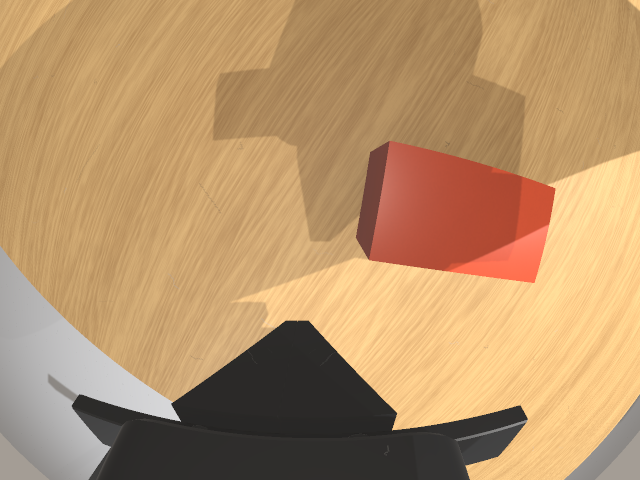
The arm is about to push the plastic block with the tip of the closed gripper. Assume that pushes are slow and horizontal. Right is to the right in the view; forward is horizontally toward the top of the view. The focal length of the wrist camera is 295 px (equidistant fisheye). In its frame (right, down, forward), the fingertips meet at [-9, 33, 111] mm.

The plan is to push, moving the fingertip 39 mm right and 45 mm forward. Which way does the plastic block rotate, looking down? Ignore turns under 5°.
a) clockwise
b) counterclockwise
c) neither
a

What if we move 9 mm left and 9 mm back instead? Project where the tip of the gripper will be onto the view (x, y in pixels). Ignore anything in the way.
[276, 344]

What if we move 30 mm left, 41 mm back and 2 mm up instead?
[235, 400]

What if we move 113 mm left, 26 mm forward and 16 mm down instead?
[89, 248]
